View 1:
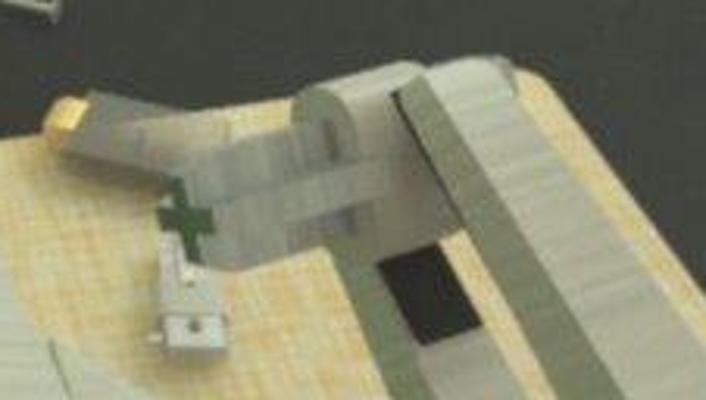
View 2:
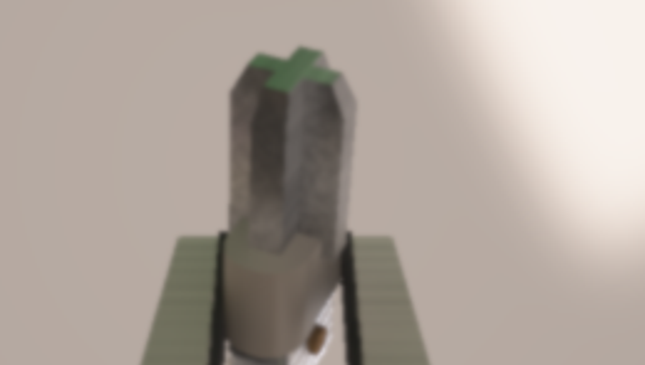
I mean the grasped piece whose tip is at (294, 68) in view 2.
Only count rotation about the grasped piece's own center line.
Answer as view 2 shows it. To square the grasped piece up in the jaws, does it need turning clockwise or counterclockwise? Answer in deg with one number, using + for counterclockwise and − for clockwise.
23
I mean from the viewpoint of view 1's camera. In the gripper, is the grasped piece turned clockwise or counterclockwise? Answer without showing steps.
Clockwise
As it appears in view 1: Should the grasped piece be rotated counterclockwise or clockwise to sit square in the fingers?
Counterclockwise
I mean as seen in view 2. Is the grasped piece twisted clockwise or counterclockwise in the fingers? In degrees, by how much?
Clockwise, 23°
